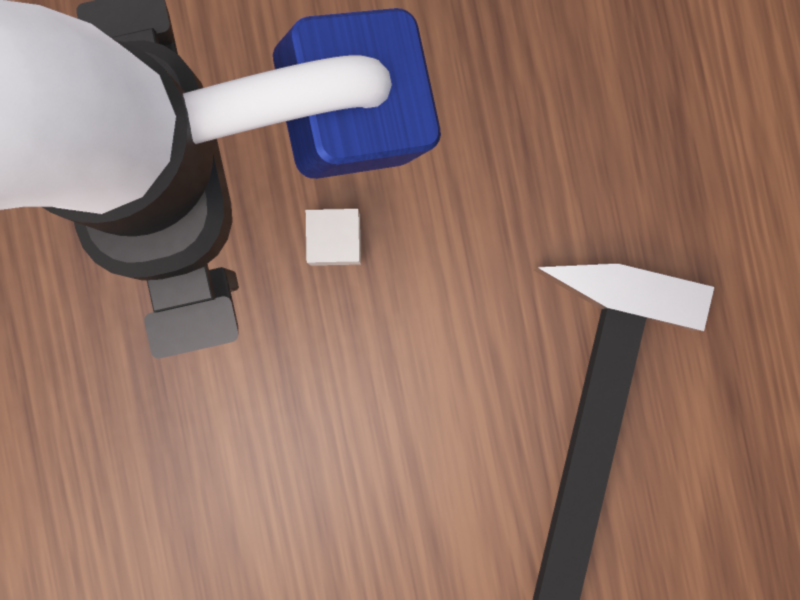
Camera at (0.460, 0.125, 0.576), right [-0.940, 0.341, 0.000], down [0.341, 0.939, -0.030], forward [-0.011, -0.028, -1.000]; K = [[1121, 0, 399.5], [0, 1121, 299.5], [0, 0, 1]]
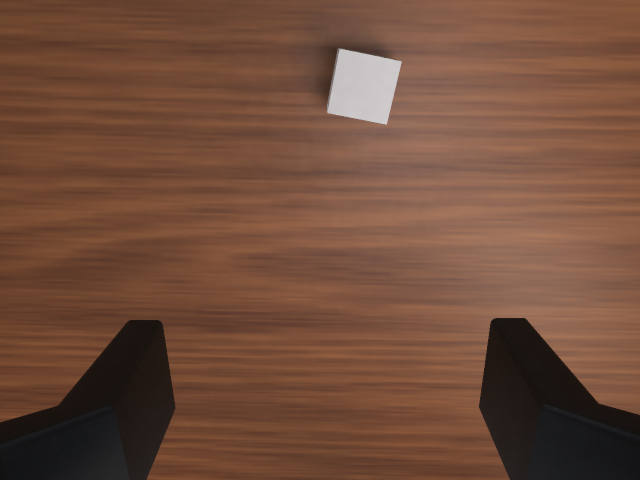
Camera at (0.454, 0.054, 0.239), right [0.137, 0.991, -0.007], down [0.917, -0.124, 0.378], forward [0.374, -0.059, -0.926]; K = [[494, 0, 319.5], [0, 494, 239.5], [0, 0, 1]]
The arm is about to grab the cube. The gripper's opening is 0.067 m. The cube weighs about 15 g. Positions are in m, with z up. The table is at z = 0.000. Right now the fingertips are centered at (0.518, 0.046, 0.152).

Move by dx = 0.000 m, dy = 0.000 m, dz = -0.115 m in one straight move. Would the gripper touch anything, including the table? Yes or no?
No
